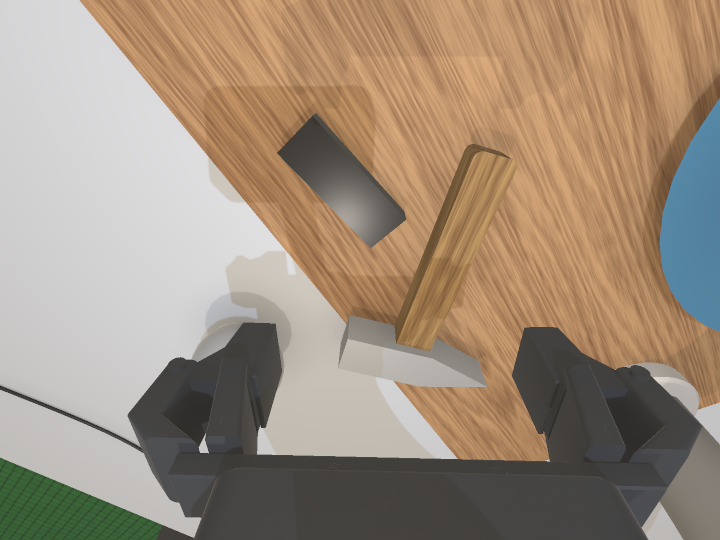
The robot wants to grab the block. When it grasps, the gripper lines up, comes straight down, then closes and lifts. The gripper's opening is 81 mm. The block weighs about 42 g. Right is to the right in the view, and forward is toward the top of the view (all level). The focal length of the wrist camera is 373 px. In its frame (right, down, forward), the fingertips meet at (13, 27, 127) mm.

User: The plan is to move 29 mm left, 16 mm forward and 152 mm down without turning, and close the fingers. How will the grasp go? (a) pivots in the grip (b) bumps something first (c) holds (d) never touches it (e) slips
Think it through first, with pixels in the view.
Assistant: Open fingertips: (282, 180) and (401, 181)
Their height above the table: 4 mm
Way in: clear.
The fingers overlap it by 12 mm from their tips.
Width at the pads: 60 mm
Once gripped, the pads press on it head-on.
Weight: about 42 g
Center of mass: (344, 184), 2 mm horizontally from the middle of where it's gripped
The pads can hold that.
Answer: c

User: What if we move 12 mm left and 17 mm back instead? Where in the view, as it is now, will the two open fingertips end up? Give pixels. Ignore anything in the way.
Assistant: (251, 383) and (474, 387)

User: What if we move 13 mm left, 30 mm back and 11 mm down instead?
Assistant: (260, 386) and (459, 390)
